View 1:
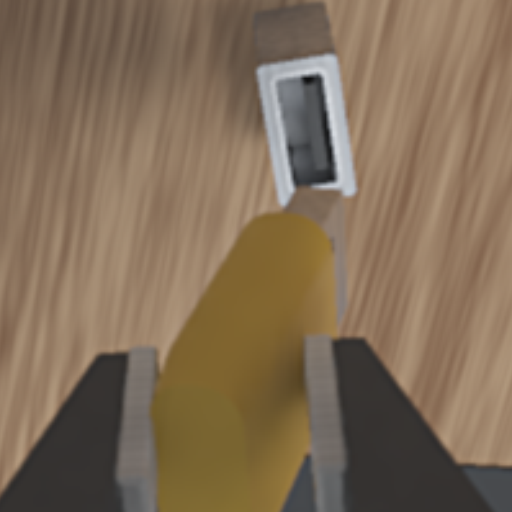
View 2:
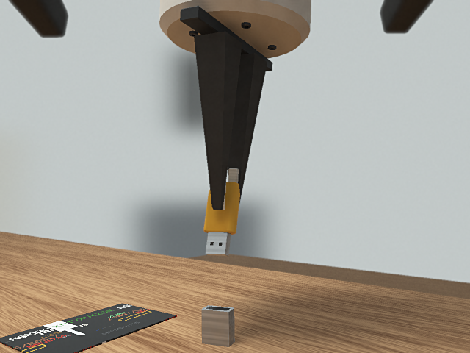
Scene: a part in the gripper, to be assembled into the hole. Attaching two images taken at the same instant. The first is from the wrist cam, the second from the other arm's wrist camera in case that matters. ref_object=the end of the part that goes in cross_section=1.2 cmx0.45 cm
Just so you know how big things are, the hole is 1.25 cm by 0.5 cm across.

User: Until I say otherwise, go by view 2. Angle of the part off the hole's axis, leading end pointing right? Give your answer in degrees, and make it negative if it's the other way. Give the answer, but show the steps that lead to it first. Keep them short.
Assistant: Leading end at (216, 255)
20 mm back along its center line: (221, 218)
If it were straight, that would be at (216, 217)
The difference has a component of 5.0 px right
At about 1.86 px/mm, that's 5.0 / 1.86 = 2.7 mm
Its rear end leans asin(2.7 / 20) = 8° that way, so its leading end points left
Answer: -8
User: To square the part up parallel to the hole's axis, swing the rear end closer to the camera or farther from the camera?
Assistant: closer
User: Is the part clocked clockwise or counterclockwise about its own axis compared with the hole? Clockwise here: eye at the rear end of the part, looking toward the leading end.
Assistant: clockwise
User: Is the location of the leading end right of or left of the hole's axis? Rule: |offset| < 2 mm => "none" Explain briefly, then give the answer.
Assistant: Leading end at (216, 255), hole at (217, 308)
Gap along the axis ≈ 27.8 mm
Pushed straight in, it lands at (217, 308)
Its miss has a component of 0.2 px left
Scale that way ≈ 1.9 px/mm
Offset = 0.2 / 1.9 = 0.1 mm
Answer: none
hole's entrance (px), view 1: (307, 131)
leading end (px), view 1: (322, 246)
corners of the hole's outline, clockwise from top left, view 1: (274, 79), (322, 71), (339, 182), (292, 190)
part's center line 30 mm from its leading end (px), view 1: (234, 414)
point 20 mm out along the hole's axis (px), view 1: (318, 210)
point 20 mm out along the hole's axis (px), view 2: (217, 270)
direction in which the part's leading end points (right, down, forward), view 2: [-0.11, 0.95, -0.30]
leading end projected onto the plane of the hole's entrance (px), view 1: (307, 133)
